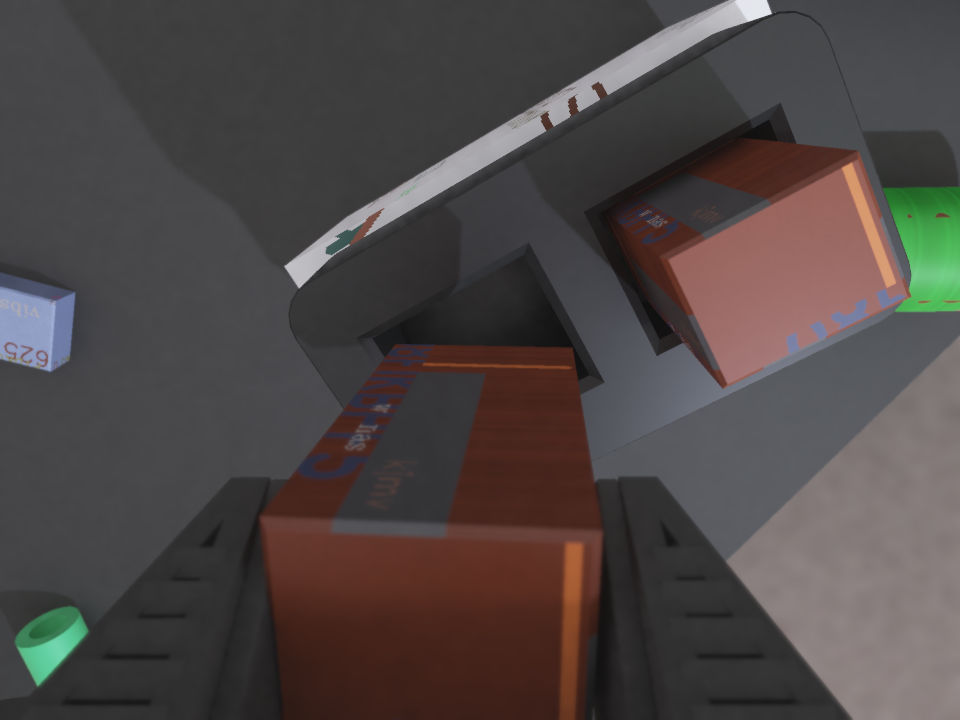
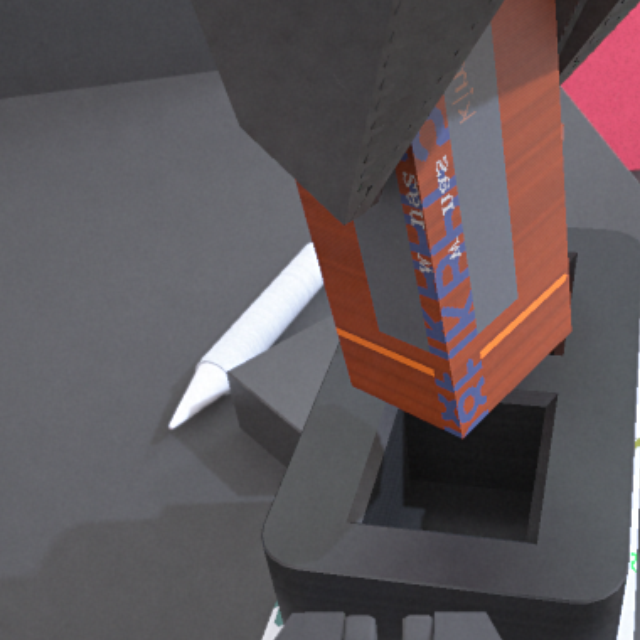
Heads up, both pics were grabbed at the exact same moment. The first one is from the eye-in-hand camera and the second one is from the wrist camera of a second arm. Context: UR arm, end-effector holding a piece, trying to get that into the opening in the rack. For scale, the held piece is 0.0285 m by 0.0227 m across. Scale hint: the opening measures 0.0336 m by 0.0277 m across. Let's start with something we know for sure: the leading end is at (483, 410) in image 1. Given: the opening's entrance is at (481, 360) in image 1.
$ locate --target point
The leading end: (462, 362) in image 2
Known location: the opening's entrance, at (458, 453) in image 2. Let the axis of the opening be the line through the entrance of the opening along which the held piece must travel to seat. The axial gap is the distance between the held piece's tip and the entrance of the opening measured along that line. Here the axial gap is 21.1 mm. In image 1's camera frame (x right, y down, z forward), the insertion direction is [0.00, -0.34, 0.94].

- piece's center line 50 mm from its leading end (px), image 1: (442, 587)
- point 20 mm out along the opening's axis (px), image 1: (481, 401)
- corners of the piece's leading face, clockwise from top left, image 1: (401, 347), (567, 350), (563, 471), (405, 465)
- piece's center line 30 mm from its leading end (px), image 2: (436, 196)
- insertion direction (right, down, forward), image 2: [0.04, 0.71, 0.70]
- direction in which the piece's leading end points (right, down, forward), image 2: [0.14, 0.69, 0.71]
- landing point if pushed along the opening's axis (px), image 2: (465, 455)
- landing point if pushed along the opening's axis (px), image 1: (483, 366)

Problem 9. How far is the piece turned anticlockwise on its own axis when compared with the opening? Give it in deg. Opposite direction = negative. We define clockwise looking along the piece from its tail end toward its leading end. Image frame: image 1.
-29

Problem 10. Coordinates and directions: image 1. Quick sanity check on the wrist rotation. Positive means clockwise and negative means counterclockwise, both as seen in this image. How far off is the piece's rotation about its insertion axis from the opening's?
29°

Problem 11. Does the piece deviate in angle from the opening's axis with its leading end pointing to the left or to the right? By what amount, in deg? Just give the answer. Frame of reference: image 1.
right, 5°

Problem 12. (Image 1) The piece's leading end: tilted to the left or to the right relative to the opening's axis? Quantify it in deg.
right, 5°

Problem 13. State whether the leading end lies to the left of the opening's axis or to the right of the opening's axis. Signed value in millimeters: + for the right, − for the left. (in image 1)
0

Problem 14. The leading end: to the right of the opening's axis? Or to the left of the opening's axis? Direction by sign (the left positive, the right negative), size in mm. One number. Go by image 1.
0

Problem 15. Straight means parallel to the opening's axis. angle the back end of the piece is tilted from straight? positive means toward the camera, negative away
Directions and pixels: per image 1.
+4°

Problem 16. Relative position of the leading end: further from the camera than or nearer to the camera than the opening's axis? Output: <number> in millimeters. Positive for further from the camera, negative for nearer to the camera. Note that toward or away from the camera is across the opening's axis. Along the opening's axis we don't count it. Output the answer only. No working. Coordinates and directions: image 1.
1

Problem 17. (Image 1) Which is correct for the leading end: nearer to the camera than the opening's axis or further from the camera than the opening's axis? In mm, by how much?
further, 1 mm
